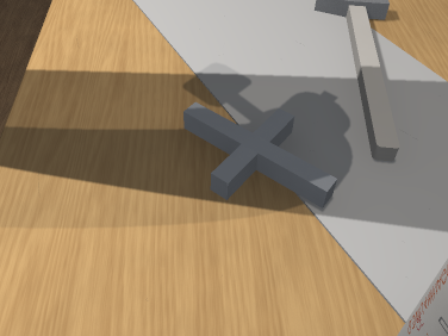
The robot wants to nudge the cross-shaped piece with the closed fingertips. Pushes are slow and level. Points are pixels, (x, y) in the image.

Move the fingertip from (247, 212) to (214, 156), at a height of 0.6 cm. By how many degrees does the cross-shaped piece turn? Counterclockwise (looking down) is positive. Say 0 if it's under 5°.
-31

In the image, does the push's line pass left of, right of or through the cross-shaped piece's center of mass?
Left of it

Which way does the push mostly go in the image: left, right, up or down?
up
